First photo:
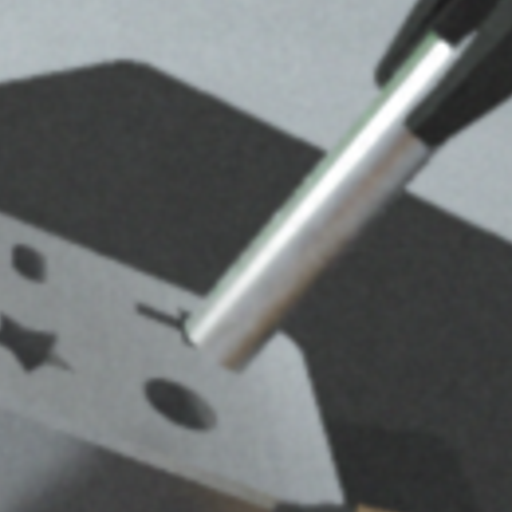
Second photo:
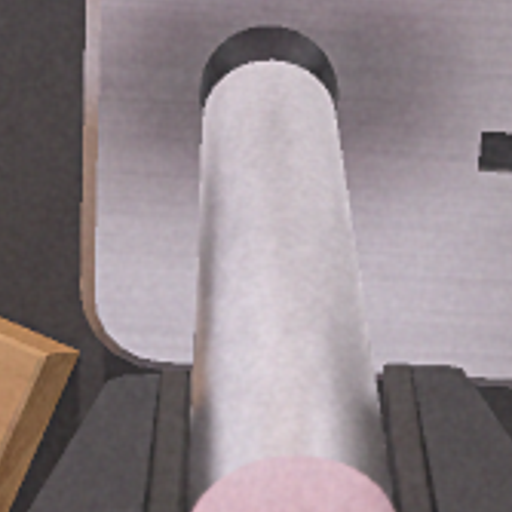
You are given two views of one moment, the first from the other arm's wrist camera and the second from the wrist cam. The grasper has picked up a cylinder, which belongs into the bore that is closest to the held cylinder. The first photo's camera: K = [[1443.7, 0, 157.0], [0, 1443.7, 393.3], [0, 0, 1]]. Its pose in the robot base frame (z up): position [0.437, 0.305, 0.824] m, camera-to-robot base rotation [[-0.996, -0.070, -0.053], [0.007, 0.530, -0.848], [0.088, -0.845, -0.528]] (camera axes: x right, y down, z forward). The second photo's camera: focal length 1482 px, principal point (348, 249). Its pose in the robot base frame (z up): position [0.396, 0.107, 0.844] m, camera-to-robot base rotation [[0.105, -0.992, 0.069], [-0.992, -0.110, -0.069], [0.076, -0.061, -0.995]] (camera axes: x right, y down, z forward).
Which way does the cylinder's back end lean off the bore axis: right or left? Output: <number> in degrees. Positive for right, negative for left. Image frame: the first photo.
10
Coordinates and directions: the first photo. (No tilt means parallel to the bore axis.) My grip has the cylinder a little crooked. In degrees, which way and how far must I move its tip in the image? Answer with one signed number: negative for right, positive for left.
-10°
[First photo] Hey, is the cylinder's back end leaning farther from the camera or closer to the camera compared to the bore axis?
farther
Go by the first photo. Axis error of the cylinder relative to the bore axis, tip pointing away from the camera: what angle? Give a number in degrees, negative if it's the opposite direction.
-5
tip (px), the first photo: (214, 346)
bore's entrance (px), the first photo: (180, 404)
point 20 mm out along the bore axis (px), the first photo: (238, 306)
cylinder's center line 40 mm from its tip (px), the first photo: (381, 154)
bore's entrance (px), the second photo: (268, 94)
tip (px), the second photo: (269, 122)
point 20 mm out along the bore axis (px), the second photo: (269, 144)
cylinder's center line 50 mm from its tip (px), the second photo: (287, 456)
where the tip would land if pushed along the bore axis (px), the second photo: (269, 94)
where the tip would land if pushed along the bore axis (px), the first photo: (180, 404)
